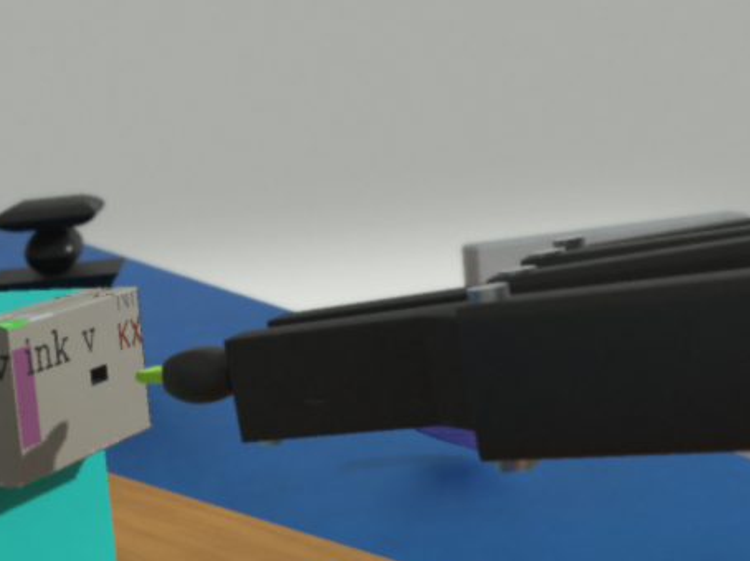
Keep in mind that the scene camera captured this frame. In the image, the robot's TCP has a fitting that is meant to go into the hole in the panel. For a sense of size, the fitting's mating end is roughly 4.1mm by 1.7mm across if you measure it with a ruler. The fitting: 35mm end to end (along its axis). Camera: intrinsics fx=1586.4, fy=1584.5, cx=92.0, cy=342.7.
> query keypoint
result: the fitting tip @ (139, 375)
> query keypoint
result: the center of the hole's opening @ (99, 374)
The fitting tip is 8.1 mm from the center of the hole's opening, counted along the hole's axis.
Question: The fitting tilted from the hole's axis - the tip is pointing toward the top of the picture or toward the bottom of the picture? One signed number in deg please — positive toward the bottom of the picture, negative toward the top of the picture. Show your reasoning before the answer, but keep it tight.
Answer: Tip at (139, 375)
10 mm back along its center line: (202, 374)
If it were straight, that would be at (202, 374)
The difference has a component of 0.0 px toward the top of the picture
At about 7.14 px/mm, that's 0.0 / 7.14 = 0.0 mm
Its tail end leans asin(0.0 / 10) = 0° that way
So: 0
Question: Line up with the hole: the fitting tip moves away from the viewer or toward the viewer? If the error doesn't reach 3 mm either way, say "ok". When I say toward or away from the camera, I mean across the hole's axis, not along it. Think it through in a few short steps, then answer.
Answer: Tip at (139, 375), hole at (99, 374)
Gap along the axis ≈ 8.1 mm
Pushed straight in, it lands at (91, 375)
Its miss has a component of 7.7 px toward the viewer
Scale that way ≈ 3.53 px/mm
Offset = 7.7 / 3.53 = 2.2 mm
So: ok
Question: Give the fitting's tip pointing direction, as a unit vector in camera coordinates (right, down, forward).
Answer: [-0.86, 0.02, 0.52]
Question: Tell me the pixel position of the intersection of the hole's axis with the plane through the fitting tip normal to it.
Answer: (147, 374)
